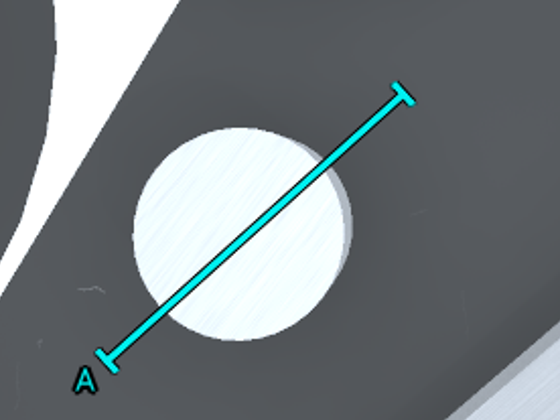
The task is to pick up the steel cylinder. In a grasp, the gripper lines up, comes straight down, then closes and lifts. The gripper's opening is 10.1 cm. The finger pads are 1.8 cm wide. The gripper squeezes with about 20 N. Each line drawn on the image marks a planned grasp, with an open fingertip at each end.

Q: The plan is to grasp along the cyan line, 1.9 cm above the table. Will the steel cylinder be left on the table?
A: No
